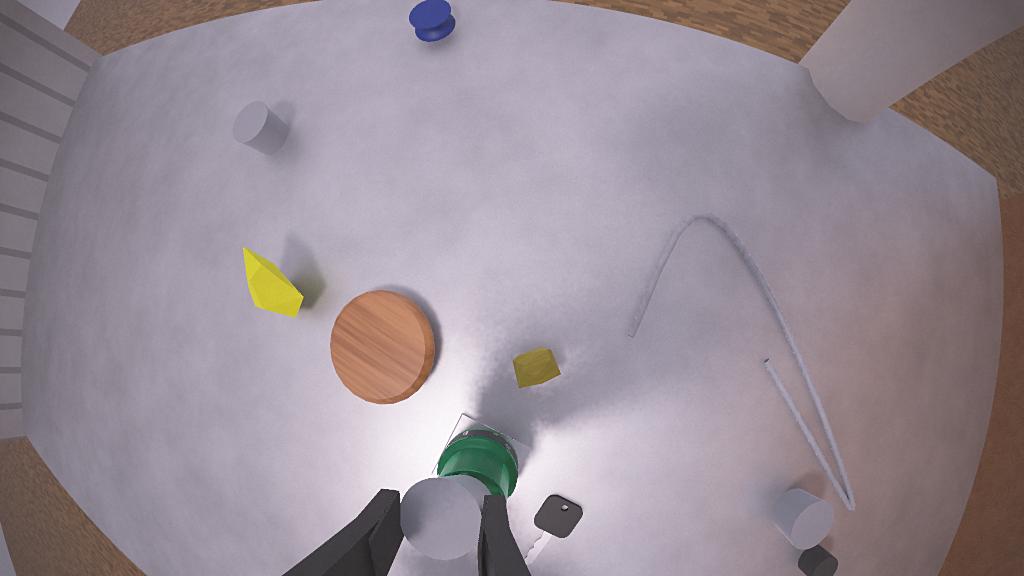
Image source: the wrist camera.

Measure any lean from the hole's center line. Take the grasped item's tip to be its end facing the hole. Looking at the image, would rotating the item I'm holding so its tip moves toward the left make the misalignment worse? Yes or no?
No
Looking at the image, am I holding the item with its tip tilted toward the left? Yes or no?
No
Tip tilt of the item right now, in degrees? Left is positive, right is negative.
-12°
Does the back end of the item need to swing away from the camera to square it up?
Yes
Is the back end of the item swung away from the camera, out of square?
No
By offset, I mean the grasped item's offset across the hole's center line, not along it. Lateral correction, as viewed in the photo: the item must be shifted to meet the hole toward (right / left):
Right
